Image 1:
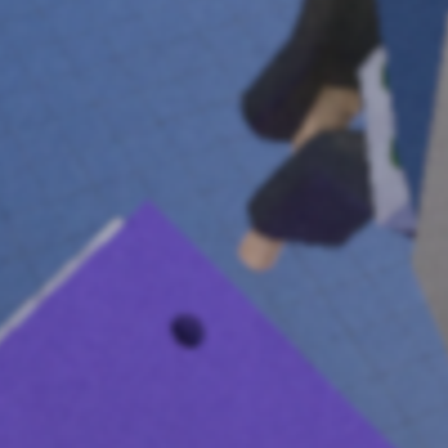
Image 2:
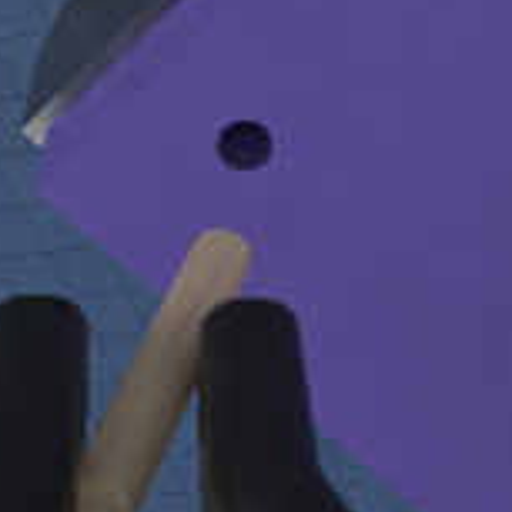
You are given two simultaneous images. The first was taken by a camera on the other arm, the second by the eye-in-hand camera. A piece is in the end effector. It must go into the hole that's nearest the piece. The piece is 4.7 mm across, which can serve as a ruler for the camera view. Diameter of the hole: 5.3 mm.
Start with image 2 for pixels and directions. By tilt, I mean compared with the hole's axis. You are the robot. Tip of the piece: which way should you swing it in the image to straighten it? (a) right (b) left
b
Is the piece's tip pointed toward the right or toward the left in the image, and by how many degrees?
Toward the right, 15°
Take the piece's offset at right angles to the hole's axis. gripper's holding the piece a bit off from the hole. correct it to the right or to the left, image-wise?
to the right
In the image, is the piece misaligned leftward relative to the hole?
Yes
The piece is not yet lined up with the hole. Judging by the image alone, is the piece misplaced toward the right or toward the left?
Toward the left
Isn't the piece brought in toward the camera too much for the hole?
Yes
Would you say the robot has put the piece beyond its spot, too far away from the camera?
No
